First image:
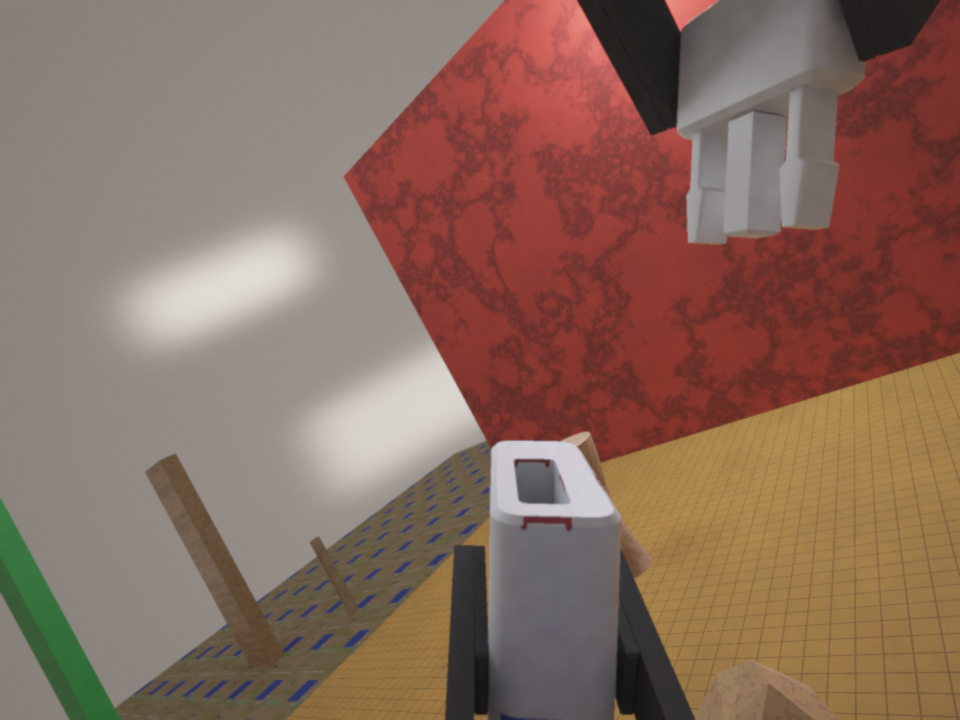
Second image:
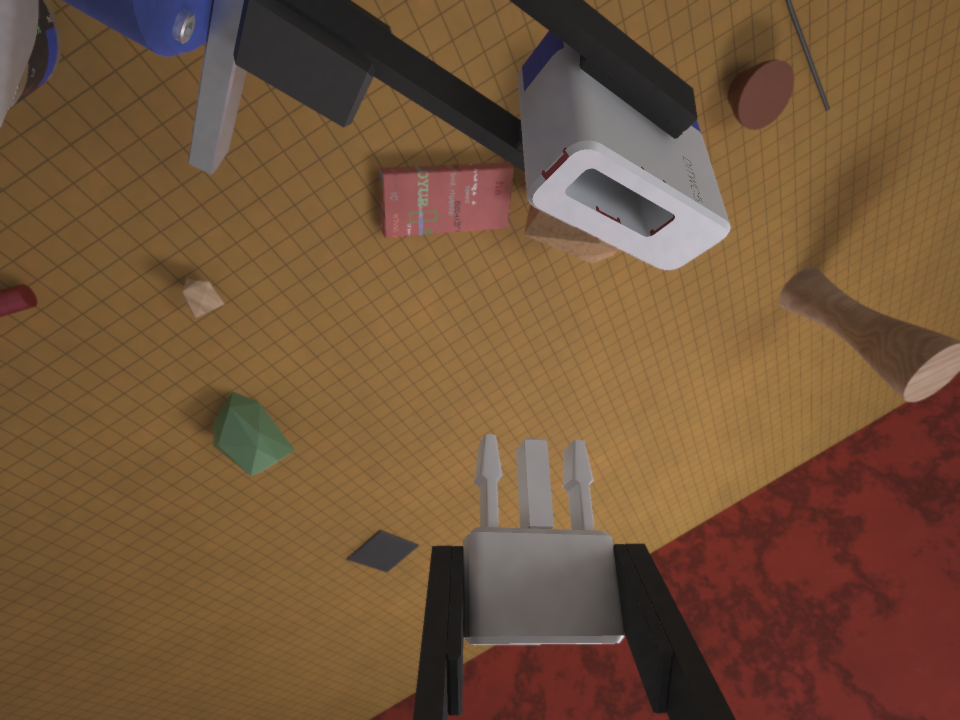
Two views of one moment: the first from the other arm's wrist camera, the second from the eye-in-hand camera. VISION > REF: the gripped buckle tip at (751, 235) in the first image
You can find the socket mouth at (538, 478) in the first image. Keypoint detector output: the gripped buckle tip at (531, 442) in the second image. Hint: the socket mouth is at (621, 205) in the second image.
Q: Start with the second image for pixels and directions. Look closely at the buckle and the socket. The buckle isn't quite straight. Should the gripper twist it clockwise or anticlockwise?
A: clockwise
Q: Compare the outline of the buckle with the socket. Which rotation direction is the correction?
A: Clockwise
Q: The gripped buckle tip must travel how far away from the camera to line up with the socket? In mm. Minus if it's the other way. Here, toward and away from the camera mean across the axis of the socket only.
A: -20.4
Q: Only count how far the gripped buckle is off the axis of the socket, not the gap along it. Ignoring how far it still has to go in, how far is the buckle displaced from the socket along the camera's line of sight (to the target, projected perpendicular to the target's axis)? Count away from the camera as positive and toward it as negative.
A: +20.4 mm
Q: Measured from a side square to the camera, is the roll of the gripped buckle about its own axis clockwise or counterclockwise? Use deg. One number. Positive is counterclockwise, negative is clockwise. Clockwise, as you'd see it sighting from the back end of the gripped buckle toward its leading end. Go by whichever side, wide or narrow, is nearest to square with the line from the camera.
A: -18
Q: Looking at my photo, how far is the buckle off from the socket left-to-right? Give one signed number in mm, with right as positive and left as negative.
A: -21.5 mm
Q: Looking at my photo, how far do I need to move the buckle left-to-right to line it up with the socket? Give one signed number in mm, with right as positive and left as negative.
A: +21.5 mm
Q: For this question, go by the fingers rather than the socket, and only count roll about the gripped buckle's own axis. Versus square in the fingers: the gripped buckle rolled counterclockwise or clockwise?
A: Clockwise
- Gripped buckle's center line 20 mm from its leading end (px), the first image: (759, 91)
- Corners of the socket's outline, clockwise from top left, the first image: (513, 458), (554, 458), (572, 504), (518, 503)
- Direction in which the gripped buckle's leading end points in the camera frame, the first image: [-0.01, 1.00, 0.09]
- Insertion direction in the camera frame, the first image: [-0.01, 1.00, 0.09]
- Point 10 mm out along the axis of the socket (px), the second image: (629, 247)
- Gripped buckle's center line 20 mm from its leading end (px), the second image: (538, 553)
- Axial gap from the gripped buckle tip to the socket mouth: 36.5 mm
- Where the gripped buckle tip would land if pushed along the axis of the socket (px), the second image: (520, 287)
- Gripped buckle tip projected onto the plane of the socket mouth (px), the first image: (737, 483)
